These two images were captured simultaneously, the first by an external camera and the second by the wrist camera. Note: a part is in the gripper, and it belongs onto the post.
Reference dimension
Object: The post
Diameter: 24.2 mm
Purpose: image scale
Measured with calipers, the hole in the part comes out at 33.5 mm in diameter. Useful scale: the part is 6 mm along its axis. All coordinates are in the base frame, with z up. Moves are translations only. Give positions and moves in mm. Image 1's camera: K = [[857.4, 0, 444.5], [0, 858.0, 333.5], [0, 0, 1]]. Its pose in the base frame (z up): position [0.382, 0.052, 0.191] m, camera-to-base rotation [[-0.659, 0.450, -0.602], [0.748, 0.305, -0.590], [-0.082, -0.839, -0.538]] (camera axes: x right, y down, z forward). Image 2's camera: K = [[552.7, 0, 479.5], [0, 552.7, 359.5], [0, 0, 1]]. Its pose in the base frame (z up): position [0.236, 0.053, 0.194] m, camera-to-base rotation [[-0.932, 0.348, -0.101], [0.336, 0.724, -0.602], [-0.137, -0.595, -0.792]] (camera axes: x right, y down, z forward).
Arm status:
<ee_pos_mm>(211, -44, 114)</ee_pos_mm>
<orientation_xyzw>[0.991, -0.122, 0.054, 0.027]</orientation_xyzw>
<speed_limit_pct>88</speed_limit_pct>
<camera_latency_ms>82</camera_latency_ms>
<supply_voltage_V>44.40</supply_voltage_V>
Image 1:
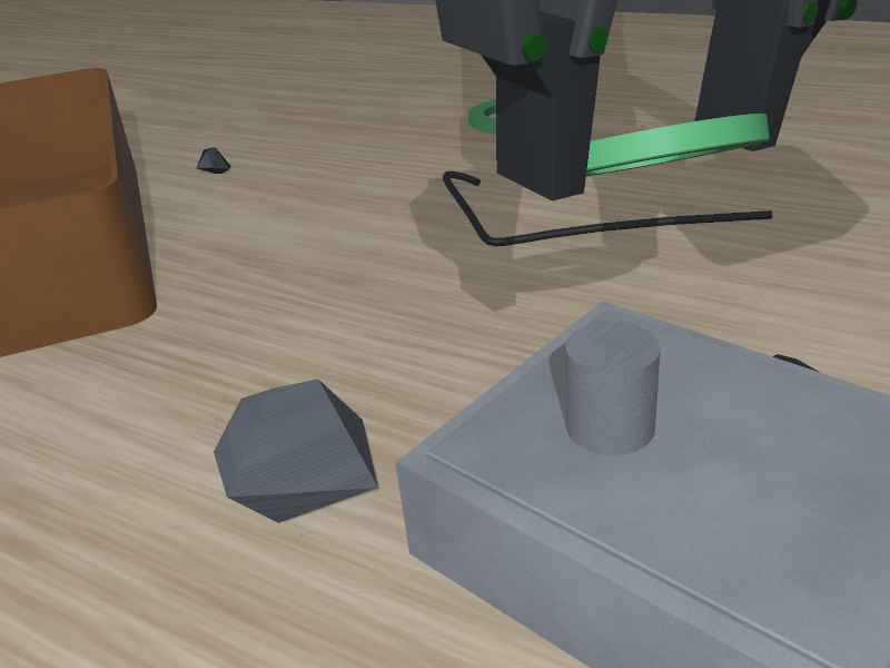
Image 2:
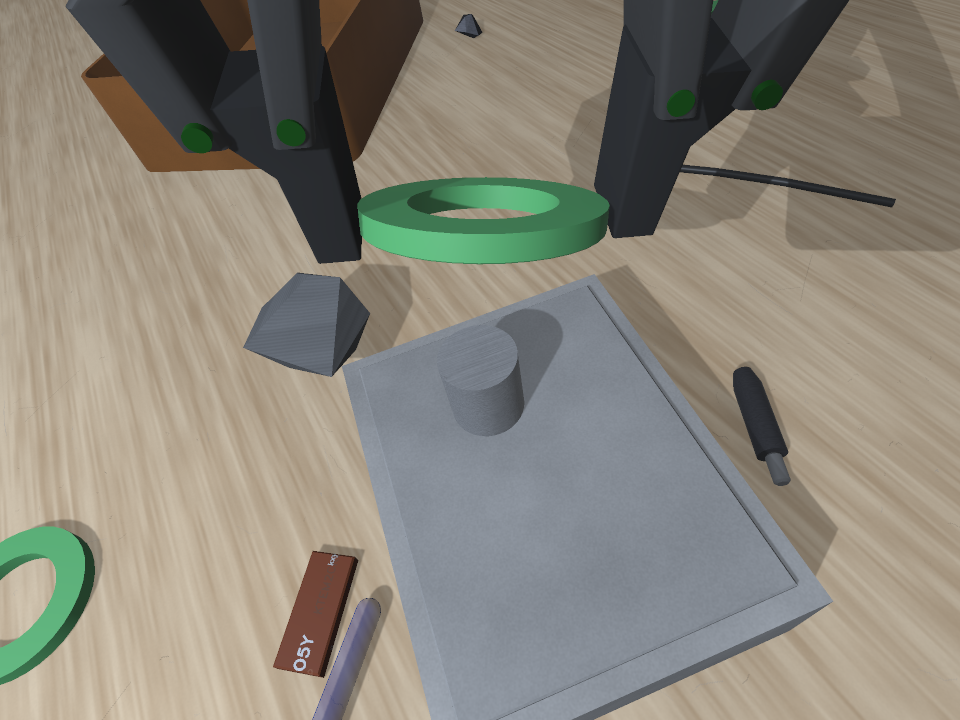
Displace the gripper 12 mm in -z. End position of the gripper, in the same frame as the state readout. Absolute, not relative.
(211, -44, 102)
